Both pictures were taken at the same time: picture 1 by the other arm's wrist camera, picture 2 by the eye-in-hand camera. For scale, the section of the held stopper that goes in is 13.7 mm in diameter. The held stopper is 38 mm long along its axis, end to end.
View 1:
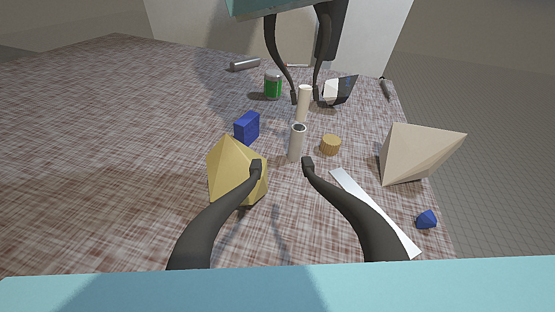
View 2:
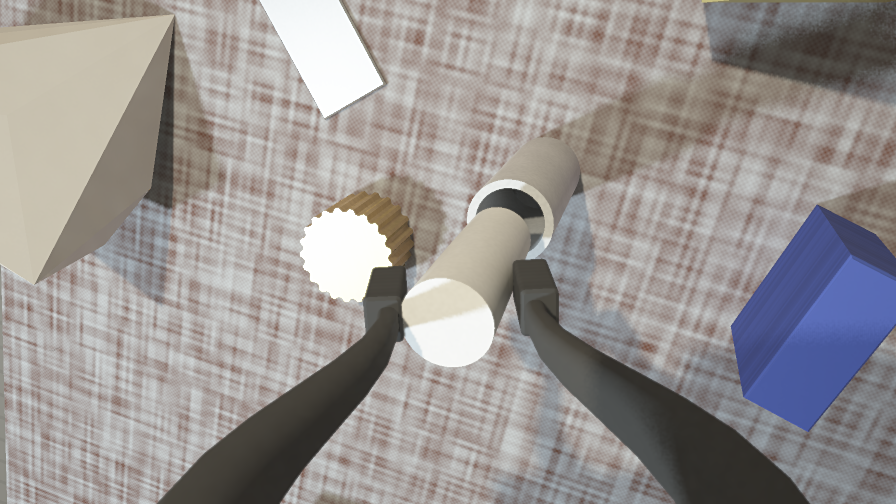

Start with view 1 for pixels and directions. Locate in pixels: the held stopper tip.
x=300, y=119
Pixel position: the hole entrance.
x=299, y=127
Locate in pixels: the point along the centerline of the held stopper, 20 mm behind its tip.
x=303, y=103
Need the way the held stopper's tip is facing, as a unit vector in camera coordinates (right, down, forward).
[-0.08, 0.75, 0.66]
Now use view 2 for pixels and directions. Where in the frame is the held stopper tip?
x=498, y=238
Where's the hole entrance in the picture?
x=509, y=222
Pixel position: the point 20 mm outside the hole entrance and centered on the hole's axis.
x=488, y=253
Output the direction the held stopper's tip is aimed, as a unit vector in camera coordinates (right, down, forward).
[0.27, -0.35, 0.90]
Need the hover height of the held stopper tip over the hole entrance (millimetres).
11.2 mm
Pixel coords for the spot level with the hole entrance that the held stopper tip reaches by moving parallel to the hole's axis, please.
x=509, y=222
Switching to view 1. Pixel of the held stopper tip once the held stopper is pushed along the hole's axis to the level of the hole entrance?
x=299, y=127
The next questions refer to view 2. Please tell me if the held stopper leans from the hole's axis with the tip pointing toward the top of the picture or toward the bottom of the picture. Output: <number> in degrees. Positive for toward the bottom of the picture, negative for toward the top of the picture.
-2
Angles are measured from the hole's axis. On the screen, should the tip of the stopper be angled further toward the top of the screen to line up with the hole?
No
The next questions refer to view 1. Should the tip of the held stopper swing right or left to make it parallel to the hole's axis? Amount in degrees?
left, 1°
